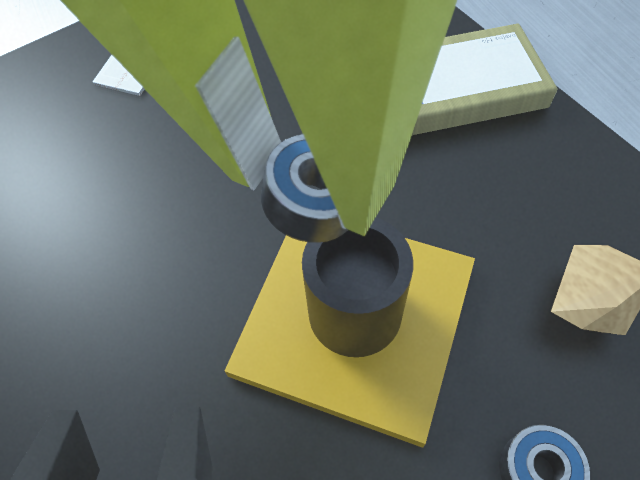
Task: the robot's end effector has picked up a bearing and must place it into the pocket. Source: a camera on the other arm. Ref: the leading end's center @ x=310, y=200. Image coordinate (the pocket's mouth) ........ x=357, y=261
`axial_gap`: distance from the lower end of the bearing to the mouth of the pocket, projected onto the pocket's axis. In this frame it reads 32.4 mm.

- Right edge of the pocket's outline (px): x=399, y=260
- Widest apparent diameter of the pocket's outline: 83 px
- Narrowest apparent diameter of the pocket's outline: 73 px
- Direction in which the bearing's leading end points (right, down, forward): [-0.17, 0.51, 0.84]
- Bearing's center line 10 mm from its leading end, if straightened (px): x=307, y=175
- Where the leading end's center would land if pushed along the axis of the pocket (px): x=315, y=262
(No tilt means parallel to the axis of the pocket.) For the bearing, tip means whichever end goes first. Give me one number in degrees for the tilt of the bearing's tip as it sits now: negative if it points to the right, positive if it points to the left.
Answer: +12°
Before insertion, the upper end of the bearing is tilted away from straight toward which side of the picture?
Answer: Right
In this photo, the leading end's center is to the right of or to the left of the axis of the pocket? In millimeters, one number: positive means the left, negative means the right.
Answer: 12
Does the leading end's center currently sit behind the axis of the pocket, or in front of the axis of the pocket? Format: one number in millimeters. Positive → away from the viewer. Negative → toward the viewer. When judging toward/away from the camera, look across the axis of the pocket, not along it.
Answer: 0
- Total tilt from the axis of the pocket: 12°
